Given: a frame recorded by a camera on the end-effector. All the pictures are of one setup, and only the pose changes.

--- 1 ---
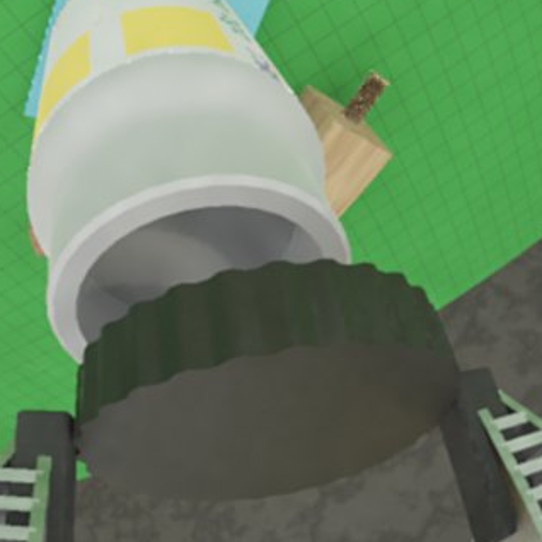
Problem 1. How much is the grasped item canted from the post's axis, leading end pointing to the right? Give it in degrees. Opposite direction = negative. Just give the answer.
5

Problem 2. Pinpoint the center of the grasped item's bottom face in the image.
[261, 375]

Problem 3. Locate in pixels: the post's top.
[205, 307]

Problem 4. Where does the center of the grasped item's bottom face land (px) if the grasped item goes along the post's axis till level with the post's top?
[245, 320]

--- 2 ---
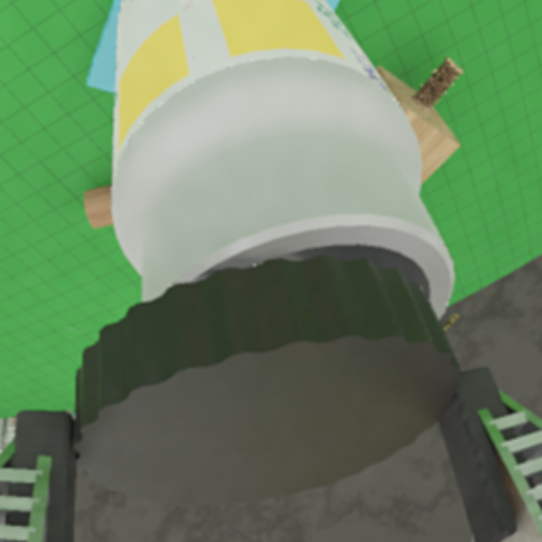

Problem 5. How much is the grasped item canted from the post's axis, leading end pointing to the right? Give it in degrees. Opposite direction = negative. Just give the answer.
-1

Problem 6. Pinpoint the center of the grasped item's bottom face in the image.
[259, 375]

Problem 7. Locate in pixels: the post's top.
[306, 334]

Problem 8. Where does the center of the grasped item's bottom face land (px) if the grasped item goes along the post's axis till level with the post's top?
[255, 351]
